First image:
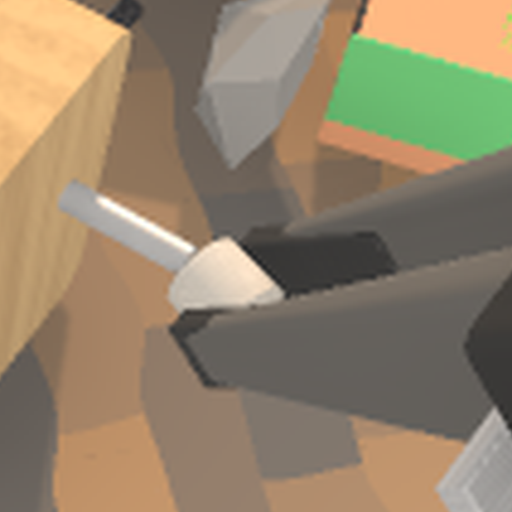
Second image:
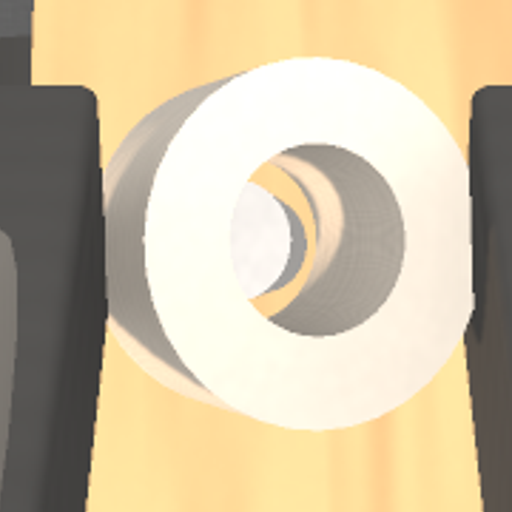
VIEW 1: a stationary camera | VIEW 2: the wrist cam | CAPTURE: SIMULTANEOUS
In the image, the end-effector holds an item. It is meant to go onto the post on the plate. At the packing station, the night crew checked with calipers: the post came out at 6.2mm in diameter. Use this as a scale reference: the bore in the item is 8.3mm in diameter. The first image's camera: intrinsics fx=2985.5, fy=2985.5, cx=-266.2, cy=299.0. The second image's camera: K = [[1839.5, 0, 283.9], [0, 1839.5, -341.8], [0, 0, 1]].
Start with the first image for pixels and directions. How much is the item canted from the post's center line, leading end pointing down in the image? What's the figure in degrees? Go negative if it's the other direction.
-14.9
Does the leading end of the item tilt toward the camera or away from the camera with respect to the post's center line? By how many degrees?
Away, 11.8 degrees
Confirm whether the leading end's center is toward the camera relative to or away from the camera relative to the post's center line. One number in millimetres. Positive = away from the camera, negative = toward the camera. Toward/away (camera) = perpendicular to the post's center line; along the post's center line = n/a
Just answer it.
-0.3
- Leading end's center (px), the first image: [199, 270]
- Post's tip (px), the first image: [188, 261]
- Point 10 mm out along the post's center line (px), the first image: [236, 288]
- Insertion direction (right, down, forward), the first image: [-0.82, -0.48, 0.30]
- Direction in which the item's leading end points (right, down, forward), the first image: [-0.60, -0.67, 0.45]
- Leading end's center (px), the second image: [239, 239]
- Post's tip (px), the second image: [232, 239]
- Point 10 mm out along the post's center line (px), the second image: [217, 237]
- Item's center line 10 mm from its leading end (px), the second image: [295, 238]
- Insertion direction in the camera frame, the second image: [0.04, 0.31, 0.95]
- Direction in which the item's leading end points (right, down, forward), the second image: [-0.28, 0.29, 0.91]
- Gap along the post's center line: 2.6 mm
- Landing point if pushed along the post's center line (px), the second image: [242, 239]
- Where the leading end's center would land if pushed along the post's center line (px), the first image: [187, 263]
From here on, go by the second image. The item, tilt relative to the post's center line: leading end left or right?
Left
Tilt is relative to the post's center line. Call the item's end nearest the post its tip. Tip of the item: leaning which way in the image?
Left
